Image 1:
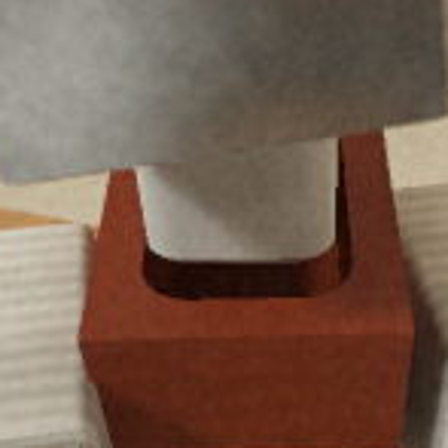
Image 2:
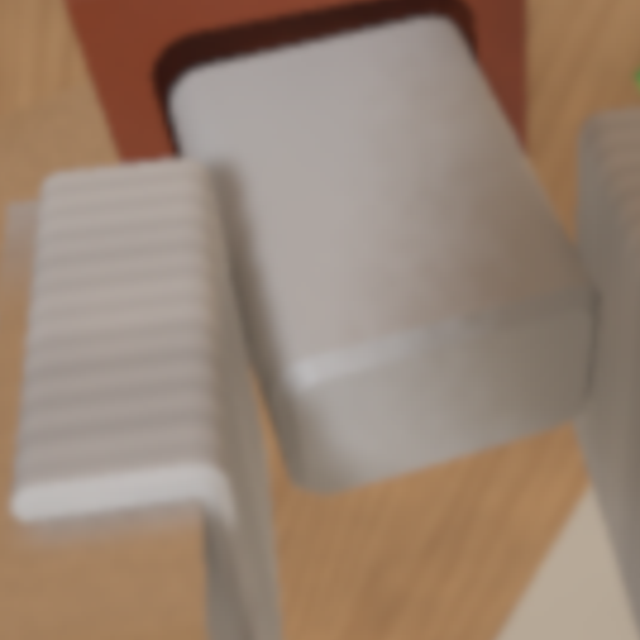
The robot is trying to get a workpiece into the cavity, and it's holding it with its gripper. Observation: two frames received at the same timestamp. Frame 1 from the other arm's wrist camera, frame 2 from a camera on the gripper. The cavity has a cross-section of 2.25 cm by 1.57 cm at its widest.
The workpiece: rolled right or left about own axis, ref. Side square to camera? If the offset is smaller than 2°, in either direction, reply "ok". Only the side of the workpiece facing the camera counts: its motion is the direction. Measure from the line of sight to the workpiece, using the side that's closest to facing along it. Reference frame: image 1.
left
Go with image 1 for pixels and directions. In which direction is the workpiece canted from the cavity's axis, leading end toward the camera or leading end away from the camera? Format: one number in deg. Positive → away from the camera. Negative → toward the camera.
-5
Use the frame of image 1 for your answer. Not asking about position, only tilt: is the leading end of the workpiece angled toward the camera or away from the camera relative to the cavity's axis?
toward
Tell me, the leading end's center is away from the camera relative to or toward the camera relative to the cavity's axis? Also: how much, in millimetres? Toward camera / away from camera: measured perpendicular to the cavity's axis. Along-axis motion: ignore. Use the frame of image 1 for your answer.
0 mm
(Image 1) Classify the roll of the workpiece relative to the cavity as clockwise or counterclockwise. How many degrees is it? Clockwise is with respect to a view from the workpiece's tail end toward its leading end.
2° clockwise
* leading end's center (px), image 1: (248, 193)
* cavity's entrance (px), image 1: (248, 201)
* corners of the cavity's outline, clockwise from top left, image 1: (161, 124), (339, 119), (356, 296), (136, 301)
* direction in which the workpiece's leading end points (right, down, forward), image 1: [0.02, 0.71, 0.71]
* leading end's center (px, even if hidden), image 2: (321, 112)
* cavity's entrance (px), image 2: (324, 101)
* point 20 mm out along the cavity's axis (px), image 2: (384, 312)
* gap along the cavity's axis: 1 mm
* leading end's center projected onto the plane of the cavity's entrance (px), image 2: (318, 102)
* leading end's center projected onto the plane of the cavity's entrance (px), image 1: (248, 204)
